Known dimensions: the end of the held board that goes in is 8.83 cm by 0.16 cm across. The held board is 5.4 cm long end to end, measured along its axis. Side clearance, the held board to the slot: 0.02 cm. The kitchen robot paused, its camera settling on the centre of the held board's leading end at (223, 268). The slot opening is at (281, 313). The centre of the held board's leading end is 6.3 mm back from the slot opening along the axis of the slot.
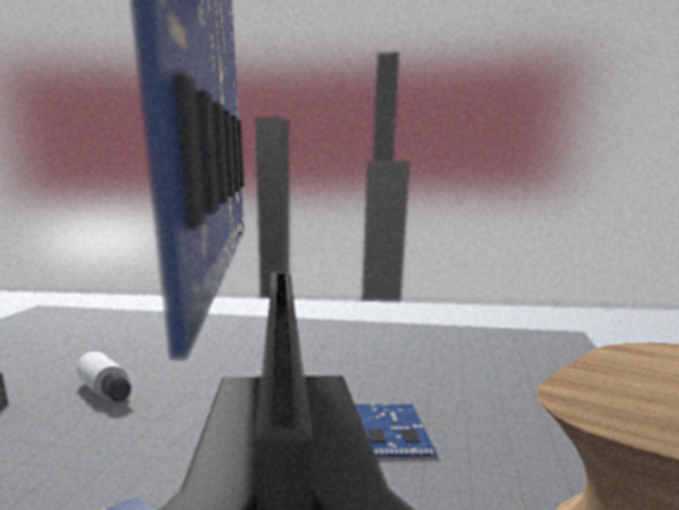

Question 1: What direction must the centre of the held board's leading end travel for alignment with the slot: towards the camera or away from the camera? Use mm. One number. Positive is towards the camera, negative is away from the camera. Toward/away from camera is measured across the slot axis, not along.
+4.9

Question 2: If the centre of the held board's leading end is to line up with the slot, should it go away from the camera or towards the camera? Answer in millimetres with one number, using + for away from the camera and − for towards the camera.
-4.9

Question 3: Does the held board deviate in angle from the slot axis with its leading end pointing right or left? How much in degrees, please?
Right, 1°

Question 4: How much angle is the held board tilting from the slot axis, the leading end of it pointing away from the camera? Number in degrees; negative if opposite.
+2

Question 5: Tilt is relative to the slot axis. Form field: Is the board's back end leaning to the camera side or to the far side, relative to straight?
The back end leans 2° to the camera side.

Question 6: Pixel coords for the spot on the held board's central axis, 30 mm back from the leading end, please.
(208, 39)

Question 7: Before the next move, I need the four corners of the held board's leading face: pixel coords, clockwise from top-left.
(236, 234), (244, 233), (191, 352), (173, 353)

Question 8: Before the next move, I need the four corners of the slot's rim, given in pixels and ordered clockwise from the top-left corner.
(276, 273), (285, 273), (295, 419), (271, 420)

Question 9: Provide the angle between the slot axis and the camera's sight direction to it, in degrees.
78°

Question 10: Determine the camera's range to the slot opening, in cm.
9.0 cm

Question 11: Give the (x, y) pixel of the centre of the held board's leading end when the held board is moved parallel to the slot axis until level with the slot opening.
(225, 308)
